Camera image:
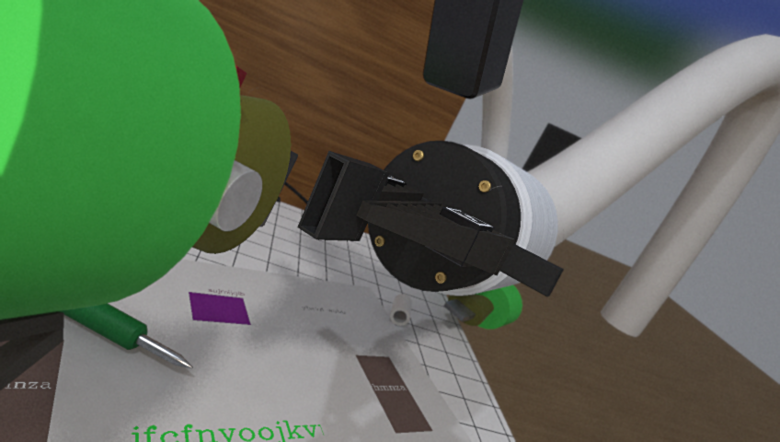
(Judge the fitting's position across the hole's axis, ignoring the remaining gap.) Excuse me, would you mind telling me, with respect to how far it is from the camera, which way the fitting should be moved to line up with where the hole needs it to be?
Nearer the camera
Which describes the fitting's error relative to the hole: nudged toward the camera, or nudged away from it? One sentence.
It's nudged away from the camera.
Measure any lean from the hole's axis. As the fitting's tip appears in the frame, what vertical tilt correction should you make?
Tip tilted up
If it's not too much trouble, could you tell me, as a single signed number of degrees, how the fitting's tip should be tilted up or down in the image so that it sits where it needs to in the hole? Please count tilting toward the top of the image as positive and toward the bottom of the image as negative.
+2.7°
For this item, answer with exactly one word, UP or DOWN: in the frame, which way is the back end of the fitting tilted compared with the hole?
UP
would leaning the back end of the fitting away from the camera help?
yes
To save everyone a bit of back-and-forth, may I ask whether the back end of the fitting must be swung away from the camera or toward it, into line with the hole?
Away
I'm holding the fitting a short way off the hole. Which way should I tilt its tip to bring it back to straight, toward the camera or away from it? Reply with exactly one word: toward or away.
toward
